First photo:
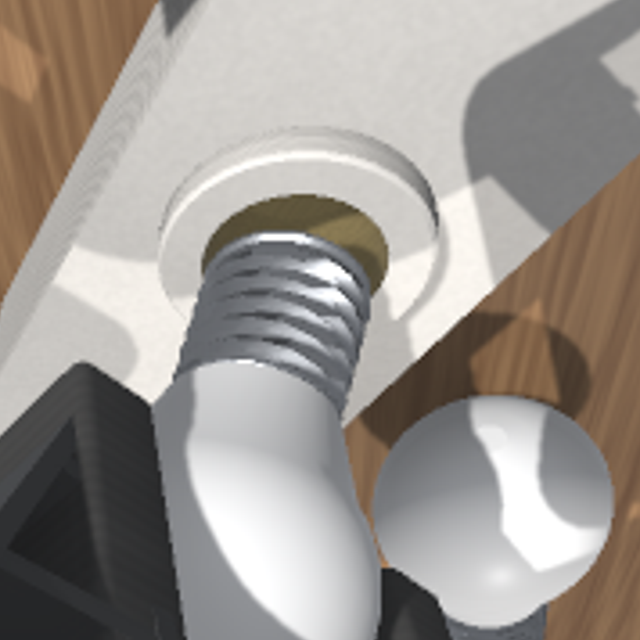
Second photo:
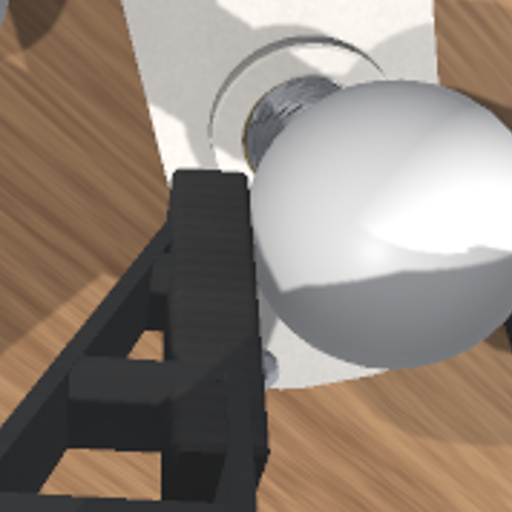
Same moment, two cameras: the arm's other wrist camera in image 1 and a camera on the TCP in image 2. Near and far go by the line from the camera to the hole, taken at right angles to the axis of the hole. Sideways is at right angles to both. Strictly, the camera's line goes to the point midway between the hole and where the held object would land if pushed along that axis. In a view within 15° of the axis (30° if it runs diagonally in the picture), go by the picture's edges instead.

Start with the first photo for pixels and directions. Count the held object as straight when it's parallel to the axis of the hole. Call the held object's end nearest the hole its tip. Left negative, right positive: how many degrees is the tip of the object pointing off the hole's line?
9°

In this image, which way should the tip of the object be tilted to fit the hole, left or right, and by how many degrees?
Left, 9 degrees

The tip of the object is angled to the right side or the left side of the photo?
It is angled to the right side.

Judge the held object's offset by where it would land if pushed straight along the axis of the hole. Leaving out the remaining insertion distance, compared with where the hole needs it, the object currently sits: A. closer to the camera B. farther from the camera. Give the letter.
B

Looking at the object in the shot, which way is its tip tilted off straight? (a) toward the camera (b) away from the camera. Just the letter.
a

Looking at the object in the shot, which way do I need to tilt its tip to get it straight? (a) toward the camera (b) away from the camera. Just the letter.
b
